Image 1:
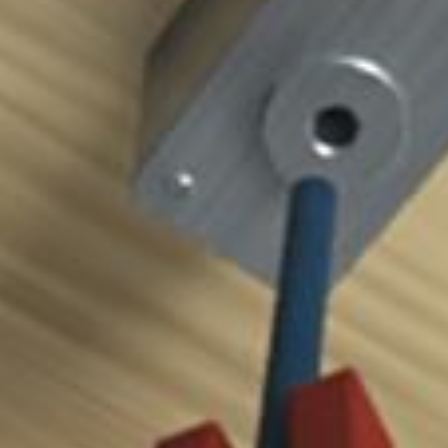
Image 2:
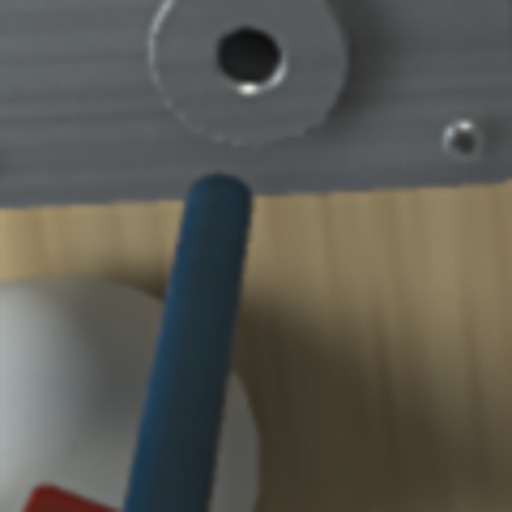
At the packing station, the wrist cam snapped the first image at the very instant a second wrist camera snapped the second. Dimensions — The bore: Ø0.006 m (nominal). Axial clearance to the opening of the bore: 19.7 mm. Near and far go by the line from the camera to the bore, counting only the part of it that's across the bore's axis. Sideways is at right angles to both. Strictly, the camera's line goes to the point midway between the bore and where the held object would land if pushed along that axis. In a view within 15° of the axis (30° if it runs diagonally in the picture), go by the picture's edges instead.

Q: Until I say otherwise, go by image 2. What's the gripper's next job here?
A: Swing the held round peg's tail end 6.1° to the left, pivoting on its leading end. Move the held round peg 2 mm to the left and 3 mm nearer to the camera. Then push it straight in.
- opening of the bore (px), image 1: [334, 129]
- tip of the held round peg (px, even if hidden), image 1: [313, 194]
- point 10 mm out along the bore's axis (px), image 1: [337, 165]
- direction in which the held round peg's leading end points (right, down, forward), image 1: [0.10, -0.66, 0.74]
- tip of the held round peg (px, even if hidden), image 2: [219, 199]
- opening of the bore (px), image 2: [248, 59]
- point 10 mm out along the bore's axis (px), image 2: [227, 110]
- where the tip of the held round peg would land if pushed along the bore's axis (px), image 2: [261, 90]
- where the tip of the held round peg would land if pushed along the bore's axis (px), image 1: [310, 120]
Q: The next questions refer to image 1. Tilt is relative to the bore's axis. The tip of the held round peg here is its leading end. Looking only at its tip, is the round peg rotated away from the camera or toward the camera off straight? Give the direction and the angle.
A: Toward the camera, 3.3°
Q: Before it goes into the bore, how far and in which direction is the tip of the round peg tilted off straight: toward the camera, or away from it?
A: 3.3° toward the camera
